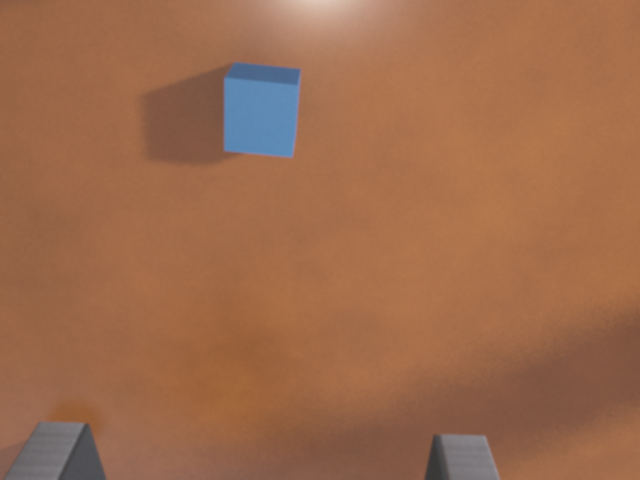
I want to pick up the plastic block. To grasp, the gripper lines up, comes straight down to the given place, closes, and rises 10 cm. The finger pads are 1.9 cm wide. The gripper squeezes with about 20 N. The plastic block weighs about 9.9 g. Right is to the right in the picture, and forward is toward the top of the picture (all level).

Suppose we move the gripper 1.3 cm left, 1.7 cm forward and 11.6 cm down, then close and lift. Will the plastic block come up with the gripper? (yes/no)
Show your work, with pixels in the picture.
Open fingertips: [173, 144] and [345, 149]
Their height above the table: 0.6 cm
Way in: clear.
The fingers overlap it by 1.5 cm from their tips.
Width at the pads: 2.2 cm
Once gripped, the pads press on it head-on.
Weight: about 9.9 g
Center of mass: [263, 109], 1.1 cm horizontally from the middle of where it's gripped
The pads can hold that.
Answer: yes

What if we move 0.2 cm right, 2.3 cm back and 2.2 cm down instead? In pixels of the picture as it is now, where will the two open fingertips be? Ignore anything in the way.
[161, 436] and [411, 444]
